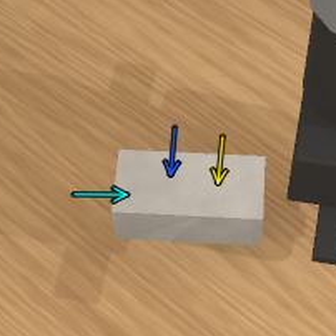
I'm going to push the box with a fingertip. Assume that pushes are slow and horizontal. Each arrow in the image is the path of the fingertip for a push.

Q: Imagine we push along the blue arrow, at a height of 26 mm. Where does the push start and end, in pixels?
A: From (174, 127) to (170, 175)

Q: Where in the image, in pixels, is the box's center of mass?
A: (189, 197)

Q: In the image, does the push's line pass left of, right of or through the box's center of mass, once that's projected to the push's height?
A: Left of it

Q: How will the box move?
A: It slides, and turns counterclockwise by about 20° (seen from above).
